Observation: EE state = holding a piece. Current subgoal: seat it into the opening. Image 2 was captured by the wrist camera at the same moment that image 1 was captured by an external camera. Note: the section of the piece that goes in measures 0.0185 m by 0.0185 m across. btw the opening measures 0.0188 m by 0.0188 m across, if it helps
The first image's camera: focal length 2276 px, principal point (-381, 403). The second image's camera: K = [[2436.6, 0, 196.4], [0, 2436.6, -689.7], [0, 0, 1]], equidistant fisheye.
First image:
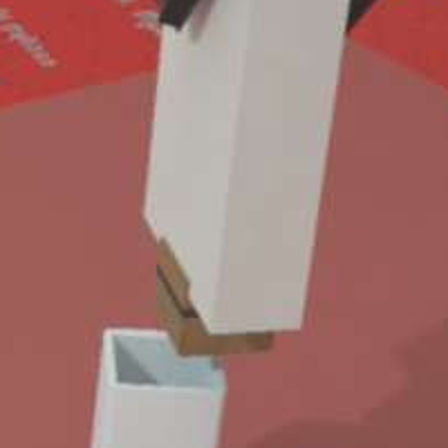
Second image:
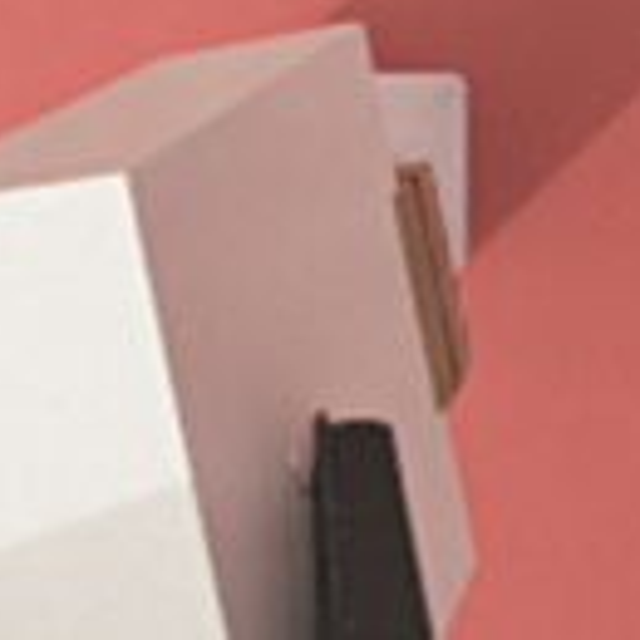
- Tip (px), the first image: (211, 331)
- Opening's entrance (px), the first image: (163, 360)
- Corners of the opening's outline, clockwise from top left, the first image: (113, 333), (208, 338), (216, 388), (117, 383)
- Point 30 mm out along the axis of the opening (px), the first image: (180, 226)
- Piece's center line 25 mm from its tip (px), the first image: (225, 218)
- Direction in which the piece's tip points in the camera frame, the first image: [0.03, 0.84, 0.54]
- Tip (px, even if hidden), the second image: (350, 277)
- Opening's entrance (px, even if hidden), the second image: (269, 272)
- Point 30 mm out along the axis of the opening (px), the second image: (191, 353)
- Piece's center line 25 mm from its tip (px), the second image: (291, 346)
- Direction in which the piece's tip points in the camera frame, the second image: [0.24, 0.17, 0.96]
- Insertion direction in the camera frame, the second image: [0.23, 0.17, 0.96]
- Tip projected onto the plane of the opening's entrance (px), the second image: (362, 261)
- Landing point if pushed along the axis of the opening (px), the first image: (207, 359)
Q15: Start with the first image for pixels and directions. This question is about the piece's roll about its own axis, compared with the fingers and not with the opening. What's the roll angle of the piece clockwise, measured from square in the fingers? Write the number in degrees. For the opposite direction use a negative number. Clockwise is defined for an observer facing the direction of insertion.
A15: -12
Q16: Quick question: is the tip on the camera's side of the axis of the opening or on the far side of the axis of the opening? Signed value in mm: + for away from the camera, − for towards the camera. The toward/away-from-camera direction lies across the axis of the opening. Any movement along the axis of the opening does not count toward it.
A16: 2.4
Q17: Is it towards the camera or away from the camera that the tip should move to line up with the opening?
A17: Towards
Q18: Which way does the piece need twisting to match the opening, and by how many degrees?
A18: Clockwise, 12°
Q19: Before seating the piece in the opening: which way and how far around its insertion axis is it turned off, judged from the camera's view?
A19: counterclockwise 12°
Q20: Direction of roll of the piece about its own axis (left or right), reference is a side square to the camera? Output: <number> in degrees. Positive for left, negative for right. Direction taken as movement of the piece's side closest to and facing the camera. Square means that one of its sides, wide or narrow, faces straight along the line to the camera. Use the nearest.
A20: -20
